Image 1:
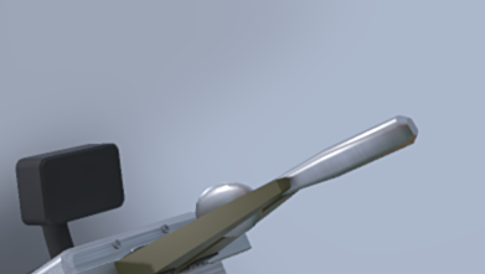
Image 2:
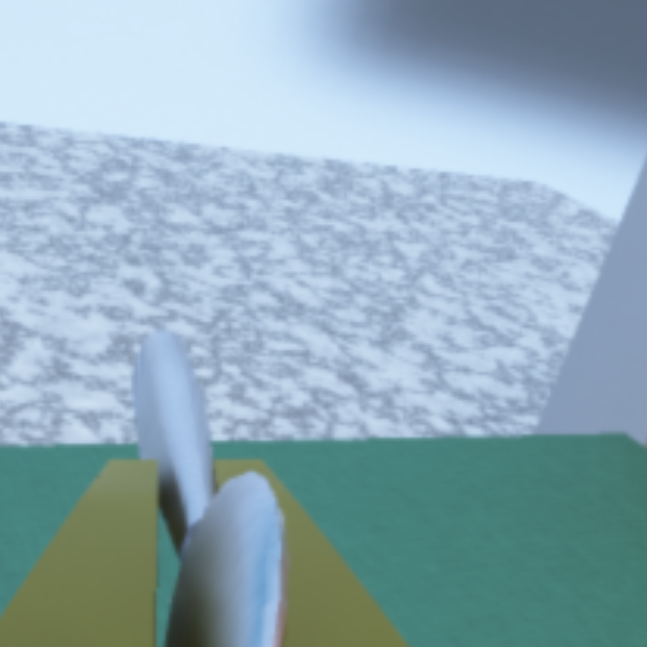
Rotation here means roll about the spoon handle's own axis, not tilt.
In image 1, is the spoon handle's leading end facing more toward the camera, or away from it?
Toward
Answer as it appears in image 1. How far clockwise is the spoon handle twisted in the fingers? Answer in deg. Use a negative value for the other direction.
-19
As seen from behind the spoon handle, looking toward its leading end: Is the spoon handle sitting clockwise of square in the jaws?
Yes
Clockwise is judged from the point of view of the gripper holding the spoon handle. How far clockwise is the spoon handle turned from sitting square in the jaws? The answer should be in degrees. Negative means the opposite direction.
19
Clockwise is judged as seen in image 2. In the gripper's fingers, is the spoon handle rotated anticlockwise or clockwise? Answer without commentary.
Clockwise
